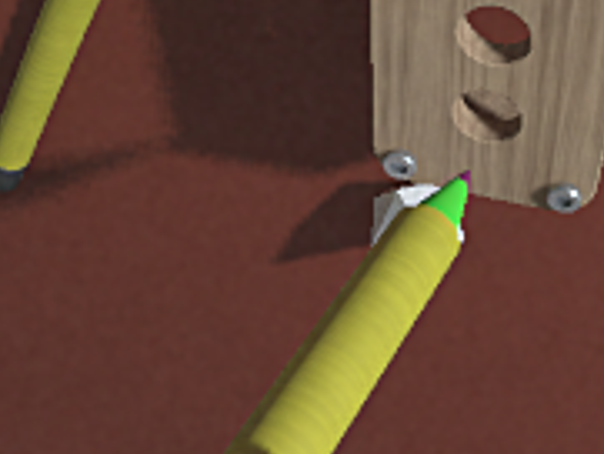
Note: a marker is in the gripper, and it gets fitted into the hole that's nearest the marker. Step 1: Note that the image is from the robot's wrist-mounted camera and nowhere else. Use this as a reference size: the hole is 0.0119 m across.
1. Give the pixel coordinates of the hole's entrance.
(487, 117)
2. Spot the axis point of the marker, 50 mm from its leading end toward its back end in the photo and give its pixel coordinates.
(342, 358)
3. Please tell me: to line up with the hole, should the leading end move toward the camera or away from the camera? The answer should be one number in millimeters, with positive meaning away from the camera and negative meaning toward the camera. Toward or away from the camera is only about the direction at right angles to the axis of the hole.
-2.8
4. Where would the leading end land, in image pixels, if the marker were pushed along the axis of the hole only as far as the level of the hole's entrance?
(481, 127)
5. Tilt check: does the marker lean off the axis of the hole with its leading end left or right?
Right
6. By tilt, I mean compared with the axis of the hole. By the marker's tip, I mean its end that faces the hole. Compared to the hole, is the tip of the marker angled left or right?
Right.
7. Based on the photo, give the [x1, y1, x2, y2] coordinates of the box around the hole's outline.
[453, 91, 520, 142]
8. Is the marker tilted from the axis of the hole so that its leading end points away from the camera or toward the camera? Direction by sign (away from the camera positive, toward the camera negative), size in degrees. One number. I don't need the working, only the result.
9
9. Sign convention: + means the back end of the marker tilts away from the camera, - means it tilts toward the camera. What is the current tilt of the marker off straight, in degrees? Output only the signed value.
-9
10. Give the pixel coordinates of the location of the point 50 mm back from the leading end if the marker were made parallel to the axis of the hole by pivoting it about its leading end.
(396, 416)
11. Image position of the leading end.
(468, 172)
